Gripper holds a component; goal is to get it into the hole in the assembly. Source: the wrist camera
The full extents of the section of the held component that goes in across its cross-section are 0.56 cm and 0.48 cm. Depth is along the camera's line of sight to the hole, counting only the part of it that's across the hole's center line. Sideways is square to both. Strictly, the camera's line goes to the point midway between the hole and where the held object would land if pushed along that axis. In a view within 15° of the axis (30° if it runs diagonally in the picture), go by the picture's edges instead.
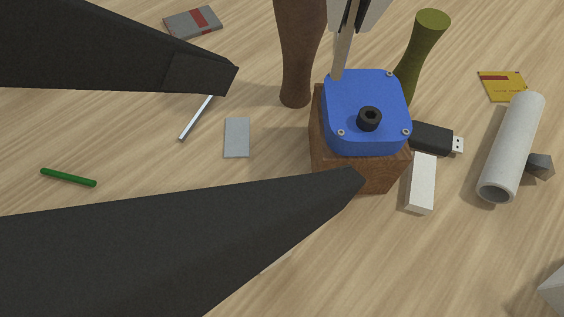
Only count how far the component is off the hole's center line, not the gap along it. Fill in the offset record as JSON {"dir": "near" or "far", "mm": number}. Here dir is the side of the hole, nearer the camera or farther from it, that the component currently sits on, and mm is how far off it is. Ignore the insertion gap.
{"dir": "near", "mm": 8.6}
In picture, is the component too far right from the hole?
No
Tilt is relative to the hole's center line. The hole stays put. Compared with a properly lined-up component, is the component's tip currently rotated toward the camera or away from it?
The tip is rotated 3° away from the camera.
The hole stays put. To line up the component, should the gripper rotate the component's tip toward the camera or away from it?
Rotate the tip 3° toward the camera.
